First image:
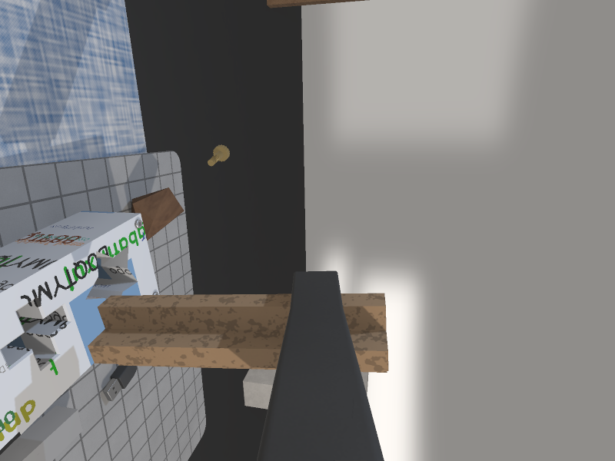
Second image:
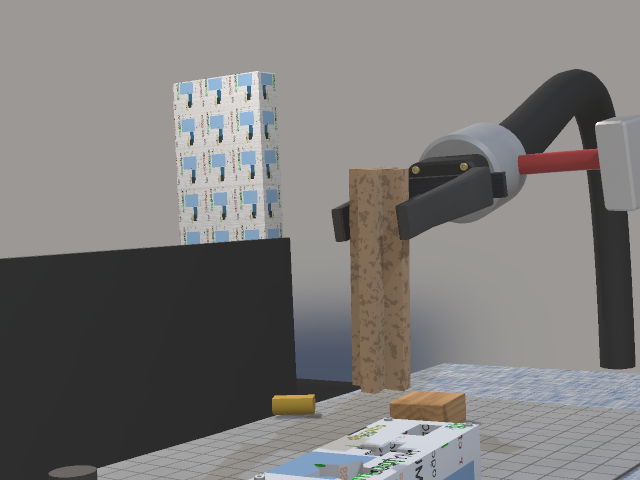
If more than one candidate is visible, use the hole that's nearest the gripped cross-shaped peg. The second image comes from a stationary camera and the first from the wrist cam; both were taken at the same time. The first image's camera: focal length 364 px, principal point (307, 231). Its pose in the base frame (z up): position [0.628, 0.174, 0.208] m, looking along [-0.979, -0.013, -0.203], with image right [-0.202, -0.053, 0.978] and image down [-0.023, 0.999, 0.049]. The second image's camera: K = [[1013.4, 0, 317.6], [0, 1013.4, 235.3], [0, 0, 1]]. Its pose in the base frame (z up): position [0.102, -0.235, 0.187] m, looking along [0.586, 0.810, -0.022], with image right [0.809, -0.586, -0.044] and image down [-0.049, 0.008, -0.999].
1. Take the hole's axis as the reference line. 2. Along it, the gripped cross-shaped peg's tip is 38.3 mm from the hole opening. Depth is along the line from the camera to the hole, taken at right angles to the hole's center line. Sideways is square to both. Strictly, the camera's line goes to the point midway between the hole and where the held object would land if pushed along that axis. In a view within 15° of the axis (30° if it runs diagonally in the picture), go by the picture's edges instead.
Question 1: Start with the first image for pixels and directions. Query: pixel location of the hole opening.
(39, 334)
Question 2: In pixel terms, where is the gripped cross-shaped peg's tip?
(114, 330)
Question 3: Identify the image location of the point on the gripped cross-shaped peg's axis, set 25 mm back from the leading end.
(162, 331)
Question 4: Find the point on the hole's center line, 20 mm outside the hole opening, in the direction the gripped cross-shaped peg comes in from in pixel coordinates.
(74, 338)
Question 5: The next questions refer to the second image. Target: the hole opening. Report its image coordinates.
(385, 448)
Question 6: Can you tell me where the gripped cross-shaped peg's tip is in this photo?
(381, 386)
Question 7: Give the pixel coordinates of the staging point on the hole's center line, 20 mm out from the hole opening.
(383, 415)
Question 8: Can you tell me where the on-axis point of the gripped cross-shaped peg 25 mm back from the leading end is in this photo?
(380, 344)
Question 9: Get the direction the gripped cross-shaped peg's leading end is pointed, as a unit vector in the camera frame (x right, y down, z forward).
[0.02, 0.99, 0.11]
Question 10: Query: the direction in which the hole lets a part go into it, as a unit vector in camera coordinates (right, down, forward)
[0.04, 1.00, 0.02]
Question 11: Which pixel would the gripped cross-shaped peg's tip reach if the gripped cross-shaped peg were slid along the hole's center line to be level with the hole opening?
(384, 451)
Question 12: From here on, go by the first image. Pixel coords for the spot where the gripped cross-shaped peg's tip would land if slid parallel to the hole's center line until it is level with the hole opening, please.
(48, 322)
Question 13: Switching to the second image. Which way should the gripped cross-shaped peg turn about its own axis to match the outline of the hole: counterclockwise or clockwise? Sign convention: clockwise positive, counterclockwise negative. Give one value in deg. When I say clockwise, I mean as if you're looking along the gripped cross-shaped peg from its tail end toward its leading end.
-1
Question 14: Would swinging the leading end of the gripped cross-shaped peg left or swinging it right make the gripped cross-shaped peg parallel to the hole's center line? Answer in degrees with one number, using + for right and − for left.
2
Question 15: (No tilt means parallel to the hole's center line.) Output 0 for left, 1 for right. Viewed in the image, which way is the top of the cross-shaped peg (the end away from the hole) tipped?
1
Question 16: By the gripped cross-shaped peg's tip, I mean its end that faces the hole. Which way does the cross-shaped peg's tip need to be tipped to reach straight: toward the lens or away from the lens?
Toward the lens, by 5°.
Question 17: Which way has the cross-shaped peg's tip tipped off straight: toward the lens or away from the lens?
Away from the lens, by 5°.
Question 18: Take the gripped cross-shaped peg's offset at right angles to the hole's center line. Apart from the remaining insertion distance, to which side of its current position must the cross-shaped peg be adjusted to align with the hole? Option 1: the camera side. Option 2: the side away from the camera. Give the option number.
2
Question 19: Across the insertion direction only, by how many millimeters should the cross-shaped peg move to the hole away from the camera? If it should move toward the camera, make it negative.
+6.4 mm
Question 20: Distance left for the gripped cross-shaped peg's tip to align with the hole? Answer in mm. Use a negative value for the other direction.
-0.7
